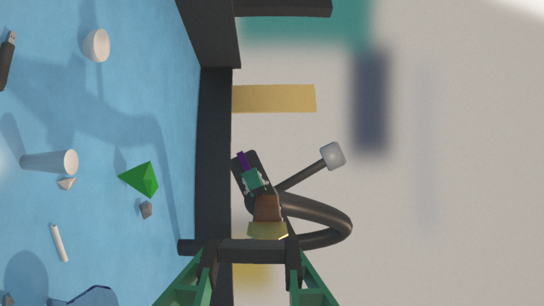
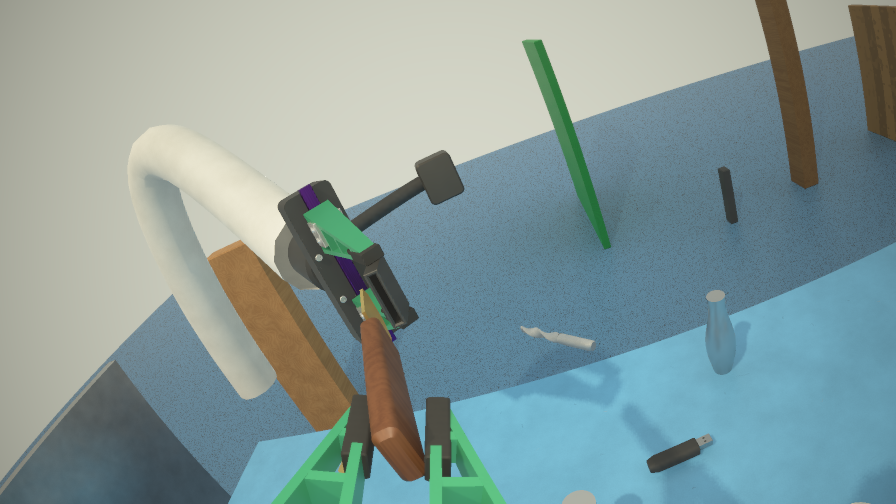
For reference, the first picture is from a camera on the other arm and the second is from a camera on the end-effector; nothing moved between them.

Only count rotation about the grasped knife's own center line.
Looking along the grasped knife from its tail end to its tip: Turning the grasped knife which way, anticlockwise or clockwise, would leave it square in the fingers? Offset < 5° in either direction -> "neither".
clockwise
